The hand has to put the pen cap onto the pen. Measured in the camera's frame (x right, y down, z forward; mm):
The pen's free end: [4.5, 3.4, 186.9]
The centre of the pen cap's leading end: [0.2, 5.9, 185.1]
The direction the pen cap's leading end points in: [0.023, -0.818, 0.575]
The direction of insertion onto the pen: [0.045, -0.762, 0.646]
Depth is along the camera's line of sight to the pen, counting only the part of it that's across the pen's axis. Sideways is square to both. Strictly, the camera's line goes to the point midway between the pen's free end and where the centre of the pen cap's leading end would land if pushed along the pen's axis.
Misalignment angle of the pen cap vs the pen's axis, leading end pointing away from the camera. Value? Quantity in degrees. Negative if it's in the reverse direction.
-5.2
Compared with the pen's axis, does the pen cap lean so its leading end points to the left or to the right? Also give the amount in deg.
1.4° left
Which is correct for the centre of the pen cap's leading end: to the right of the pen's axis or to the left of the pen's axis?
left
